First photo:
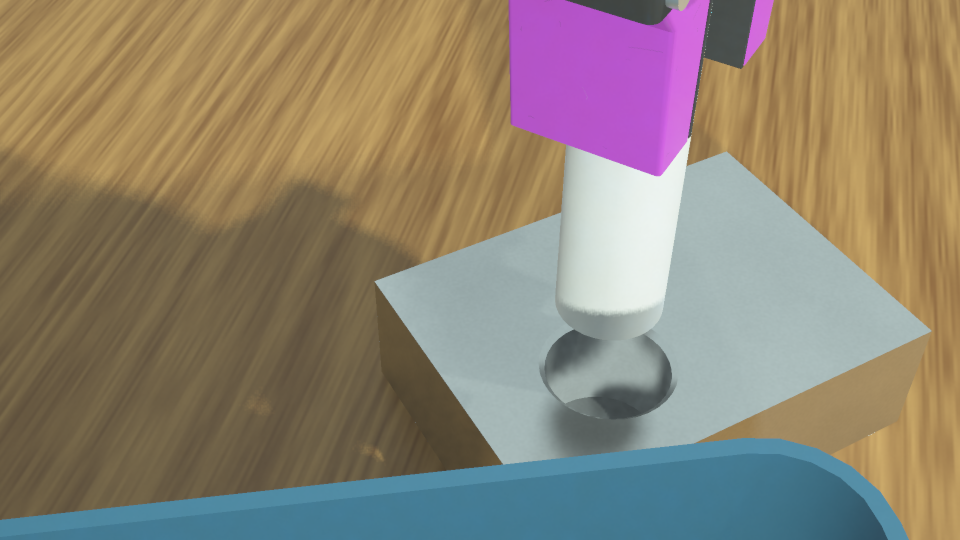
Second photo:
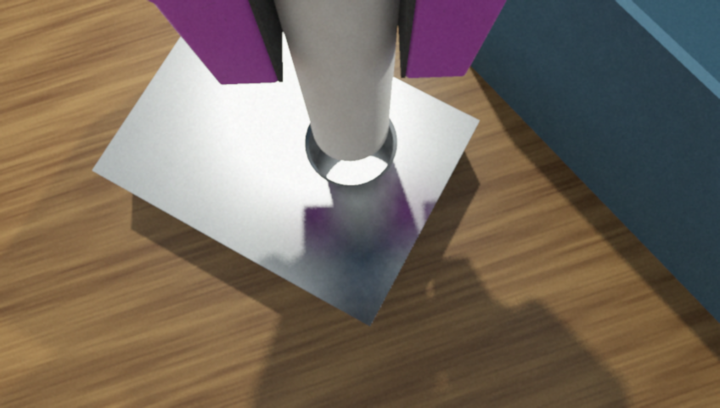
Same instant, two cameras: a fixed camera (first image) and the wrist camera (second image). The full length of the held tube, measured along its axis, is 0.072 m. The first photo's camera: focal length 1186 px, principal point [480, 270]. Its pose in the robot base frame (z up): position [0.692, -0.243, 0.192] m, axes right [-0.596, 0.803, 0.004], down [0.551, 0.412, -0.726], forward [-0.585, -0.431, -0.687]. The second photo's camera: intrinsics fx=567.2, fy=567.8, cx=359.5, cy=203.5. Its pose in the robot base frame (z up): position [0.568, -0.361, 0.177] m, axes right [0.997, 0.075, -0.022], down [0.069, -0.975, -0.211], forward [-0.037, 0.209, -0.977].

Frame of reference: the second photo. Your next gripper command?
It's lined up and straight, so guide it straight in.
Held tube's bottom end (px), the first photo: [608, 300]
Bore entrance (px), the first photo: [608, 365]
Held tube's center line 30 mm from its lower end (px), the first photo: [624, 168]
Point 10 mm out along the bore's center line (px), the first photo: [612, 328]
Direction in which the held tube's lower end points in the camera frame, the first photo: [-0.01, 0.72, 0.69]
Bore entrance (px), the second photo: [350, 141]
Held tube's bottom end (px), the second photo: [350, 124]
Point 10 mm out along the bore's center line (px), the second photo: [349, 129]
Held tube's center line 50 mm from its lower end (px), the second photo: [339, 16]
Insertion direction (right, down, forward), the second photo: [0.02, 0.21, 0.98]
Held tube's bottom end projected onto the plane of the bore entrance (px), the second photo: [352, 145]
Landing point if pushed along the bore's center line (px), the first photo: [601, 364]

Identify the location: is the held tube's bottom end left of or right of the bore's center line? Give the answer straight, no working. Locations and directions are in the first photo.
Left

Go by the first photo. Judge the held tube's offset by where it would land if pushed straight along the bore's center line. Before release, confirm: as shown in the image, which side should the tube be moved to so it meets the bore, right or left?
Right
